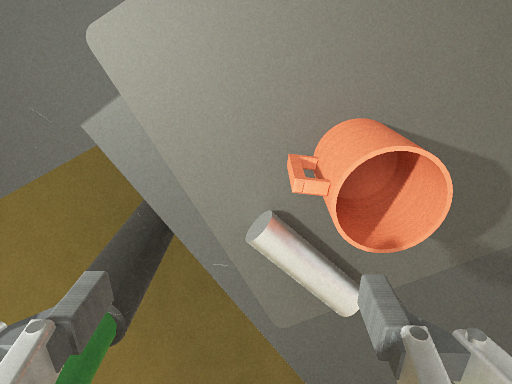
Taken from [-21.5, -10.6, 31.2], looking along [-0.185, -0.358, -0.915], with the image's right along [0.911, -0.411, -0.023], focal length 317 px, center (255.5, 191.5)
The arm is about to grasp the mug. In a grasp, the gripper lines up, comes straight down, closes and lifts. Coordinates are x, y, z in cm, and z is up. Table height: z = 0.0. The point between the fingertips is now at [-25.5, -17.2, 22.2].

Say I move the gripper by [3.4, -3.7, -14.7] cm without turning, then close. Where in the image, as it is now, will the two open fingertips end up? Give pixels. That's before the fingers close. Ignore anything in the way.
[253, 183] and [363, 183]

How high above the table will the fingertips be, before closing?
7.5 cm

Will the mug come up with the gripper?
Yes.

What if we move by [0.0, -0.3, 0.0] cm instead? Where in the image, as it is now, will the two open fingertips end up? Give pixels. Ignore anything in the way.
[116, 292] and [361, 296]

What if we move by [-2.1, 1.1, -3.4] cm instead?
[92, 232] and [286, 234]

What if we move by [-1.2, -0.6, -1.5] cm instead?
[113, 280] and [325, 283]

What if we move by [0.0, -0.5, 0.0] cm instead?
[119, 296] and [363, 299]
